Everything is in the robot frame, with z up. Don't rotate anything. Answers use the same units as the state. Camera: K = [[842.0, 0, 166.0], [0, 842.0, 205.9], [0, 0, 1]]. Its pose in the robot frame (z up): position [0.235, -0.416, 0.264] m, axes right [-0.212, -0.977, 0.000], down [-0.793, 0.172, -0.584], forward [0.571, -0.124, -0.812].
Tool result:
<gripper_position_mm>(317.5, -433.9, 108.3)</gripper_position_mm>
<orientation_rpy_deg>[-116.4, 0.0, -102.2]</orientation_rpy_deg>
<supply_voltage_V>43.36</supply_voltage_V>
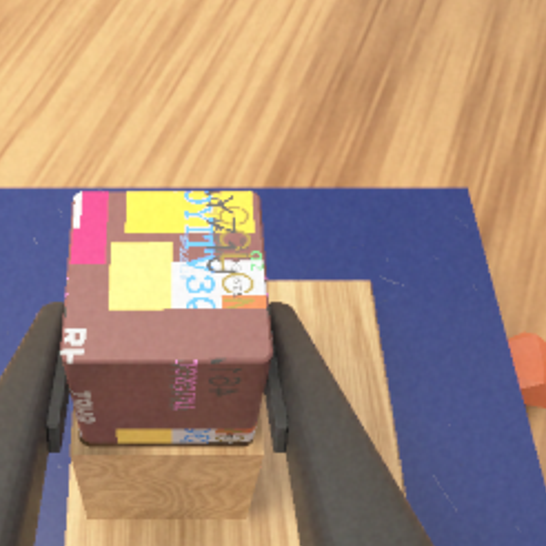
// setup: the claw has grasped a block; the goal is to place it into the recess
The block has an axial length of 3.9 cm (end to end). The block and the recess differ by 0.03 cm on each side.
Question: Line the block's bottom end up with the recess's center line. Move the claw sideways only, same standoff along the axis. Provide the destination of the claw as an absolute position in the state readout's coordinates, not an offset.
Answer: (317.5, -433.8, 108.3)
